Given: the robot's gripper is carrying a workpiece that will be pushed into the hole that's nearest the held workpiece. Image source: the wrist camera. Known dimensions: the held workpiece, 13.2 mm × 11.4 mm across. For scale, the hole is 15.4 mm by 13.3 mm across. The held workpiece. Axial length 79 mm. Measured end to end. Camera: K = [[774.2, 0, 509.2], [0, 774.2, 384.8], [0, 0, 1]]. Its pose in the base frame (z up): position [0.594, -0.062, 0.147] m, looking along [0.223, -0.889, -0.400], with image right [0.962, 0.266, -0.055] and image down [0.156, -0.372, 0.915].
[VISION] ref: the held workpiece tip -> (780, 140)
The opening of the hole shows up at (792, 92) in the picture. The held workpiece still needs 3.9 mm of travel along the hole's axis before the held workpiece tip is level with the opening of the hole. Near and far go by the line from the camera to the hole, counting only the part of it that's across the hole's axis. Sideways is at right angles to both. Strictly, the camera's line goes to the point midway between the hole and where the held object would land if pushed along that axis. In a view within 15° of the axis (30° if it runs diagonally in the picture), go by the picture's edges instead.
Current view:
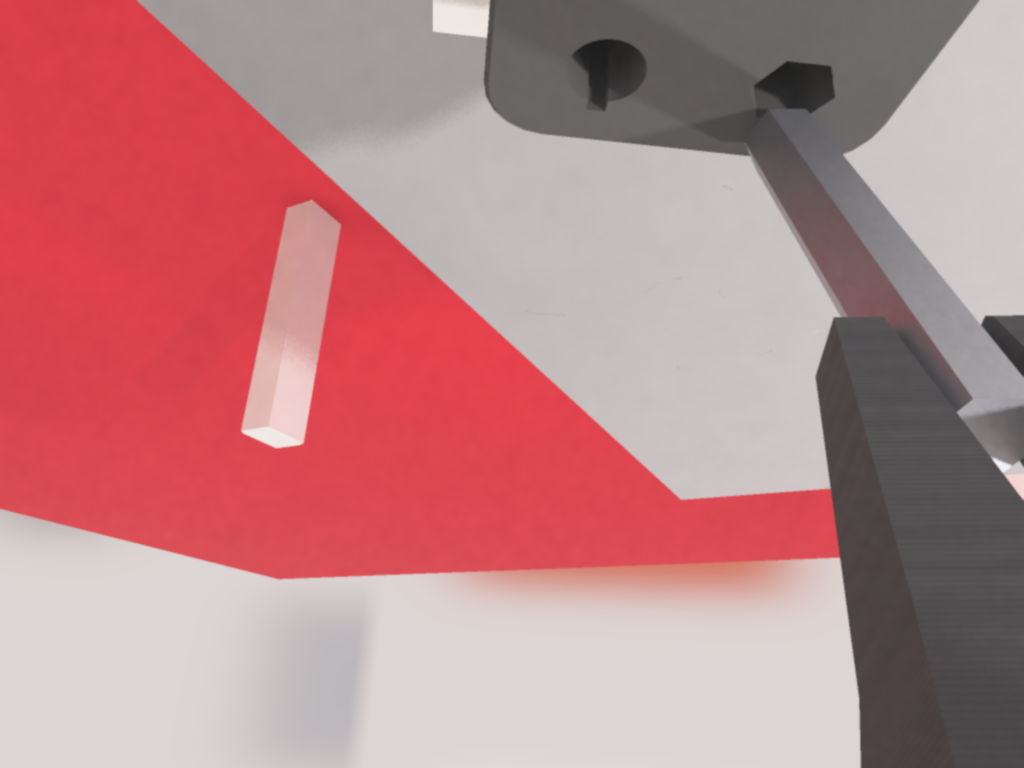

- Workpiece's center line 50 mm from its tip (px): (882, 290)
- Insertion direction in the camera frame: [0.06, -0.91, 0.40]
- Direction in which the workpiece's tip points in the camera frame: [0.00, -0.64, 0.77]
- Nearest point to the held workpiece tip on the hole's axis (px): (794, 110)
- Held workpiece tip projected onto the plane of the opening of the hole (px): (778, 123)
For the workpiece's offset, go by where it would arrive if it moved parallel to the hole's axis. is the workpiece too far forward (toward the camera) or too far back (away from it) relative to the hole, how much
too far back, 7.0 mm
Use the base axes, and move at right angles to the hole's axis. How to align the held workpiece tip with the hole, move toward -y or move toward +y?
+y
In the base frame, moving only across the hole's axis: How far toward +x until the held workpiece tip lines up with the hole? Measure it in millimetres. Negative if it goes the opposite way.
-2.0
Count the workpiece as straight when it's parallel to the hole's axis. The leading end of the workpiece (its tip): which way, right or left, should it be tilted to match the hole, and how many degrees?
Right, 13°
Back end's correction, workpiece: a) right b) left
b
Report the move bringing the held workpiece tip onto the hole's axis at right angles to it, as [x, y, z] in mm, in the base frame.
[-2.0, 7.3, 0.0]
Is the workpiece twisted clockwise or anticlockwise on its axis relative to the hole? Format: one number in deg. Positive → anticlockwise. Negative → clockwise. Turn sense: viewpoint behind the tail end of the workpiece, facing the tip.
7
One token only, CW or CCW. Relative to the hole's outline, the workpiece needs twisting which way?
CW
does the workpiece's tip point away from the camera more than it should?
yes
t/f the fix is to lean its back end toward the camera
false
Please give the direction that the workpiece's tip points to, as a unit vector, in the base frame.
[0.07, -0.45, -0.89]
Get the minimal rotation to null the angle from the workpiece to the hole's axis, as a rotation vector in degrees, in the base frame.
[26, 4, 0]
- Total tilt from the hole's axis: 27 degrees
